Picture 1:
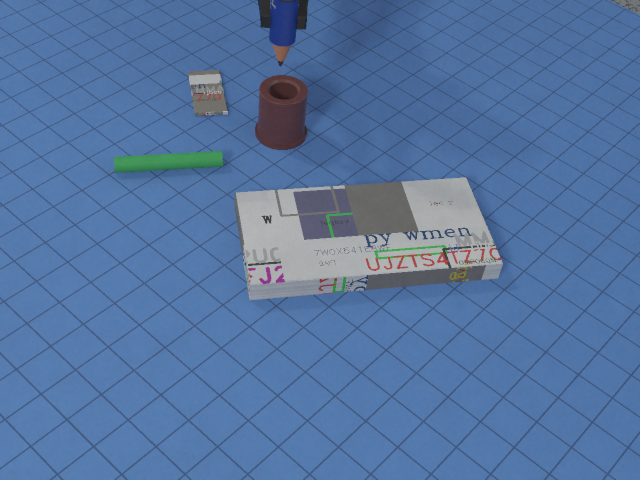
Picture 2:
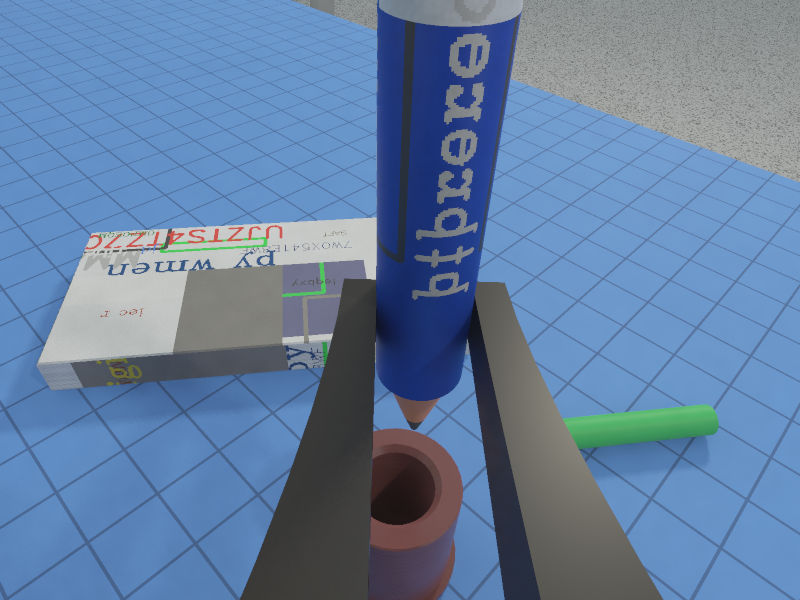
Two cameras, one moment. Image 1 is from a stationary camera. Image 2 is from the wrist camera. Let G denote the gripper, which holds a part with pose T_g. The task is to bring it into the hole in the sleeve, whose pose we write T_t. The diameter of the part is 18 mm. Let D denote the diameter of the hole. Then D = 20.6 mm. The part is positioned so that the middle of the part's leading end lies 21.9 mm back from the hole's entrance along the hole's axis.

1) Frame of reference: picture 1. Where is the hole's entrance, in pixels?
[283, 89]
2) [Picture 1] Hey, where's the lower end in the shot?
[280, 65]
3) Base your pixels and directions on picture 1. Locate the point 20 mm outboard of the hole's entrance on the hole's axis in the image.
[285, 66]
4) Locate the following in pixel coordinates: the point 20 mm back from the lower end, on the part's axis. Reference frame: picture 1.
[282, 41]
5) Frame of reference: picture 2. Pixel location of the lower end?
[414, 426]
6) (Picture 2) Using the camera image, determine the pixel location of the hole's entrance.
[396, 483]
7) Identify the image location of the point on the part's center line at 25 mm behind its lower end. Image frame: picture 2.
[419, 355]
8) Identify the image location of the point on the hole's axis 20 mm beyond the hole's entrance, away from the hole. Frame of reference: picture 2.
[399, 439]
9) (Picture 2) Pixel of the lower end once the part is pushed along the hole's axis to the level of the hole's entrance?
[409, 475]
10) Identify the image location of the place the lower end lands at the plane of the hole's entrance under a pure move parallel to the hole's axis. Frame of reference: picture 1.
[278, 91]
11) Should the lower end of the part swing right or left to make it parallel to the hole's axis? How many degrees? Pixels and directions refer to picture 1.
1 deg right
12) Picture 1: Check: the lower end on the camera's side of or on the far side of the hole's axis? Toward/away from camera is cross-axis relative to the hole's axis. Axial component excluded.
Camera's side
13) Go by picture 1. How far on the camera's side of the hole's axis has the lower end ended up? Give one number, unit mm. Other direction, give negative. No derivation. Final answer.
2.5
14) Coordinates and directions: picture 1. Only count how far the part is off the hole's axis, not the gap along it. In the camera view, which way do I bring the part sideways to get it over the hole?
To the right
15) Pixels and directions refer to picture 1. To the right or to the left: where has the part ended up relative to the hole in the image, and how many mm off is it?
To the left, 3.3 mm
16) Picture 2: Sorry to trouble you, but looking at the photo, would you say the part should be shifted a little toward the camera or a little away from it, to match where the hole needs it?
toward
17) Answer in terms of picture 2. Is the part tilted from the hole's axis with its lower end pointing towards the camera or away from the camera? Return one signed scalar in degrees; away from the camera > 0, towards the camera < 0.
0
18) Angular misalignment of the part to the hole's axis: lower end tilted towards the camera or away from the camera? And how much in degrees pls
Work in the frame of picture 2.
0 deg
